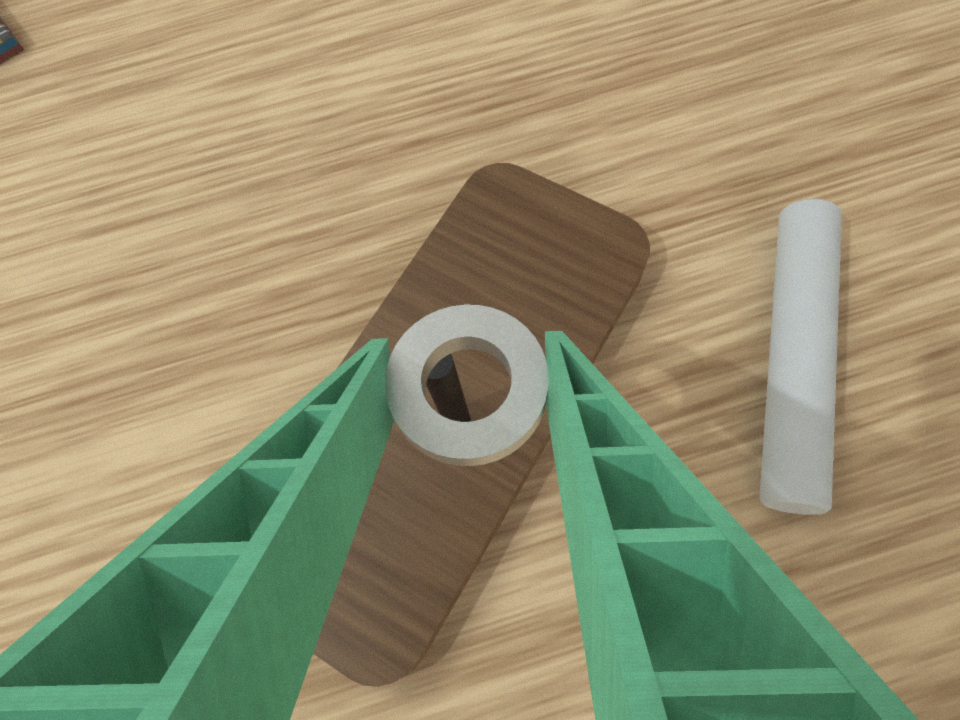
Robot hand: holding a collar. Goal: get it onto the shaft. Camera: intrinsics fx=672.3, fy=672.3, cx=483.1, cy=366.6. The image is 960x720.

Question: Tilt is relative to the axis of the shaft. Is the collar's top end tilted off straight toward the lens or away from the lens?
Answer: Away from the lens, 2 degrees.

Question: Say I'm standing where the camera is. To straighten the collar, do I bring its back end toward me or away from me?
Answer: Toward

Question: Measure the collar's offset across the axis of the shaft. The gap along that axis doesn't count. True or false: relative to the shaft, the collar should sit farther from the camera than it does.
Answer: True

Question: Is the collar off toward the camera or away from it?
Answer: toward

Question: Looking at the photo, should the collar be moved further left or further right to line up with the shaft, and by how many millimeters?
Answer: Further left, 4.1 mm
